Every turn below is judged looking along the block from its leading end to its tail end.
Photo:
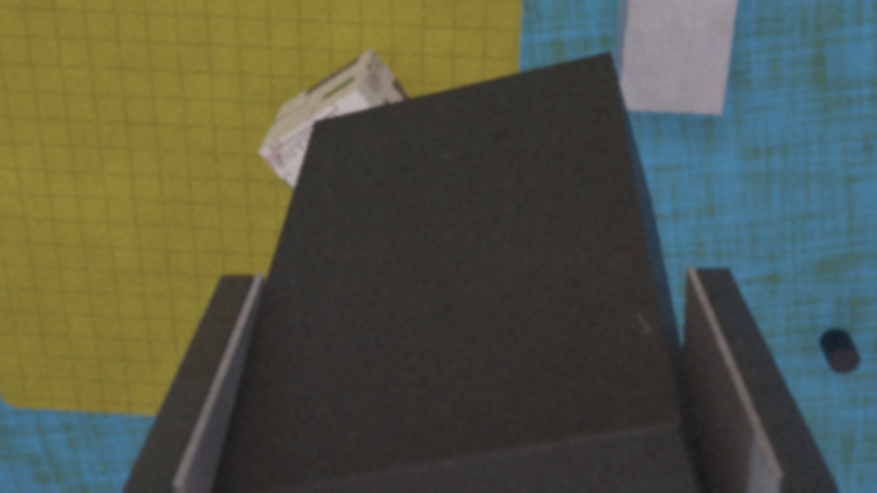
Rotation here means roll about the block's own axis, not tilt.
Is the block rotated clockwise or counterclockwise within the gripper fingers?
Clockwise
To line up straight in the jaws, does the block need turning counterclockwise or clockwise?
Counterclockwise
